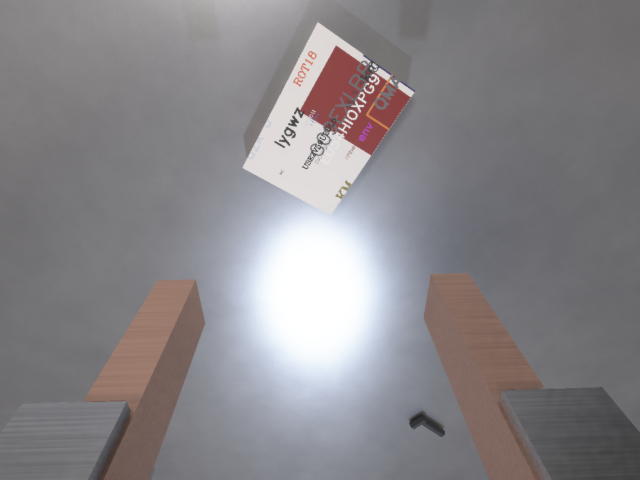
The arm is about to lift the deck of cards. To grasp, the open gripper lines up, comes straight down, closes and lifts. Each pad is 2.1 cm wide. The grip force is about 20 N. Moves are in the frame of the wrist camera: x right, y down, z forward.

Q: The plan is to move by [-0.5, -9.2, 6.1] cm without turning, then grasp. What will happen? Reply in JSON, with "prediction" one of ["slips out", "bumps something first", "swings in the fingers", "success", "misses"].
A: {"prediction": "bumps something first"}
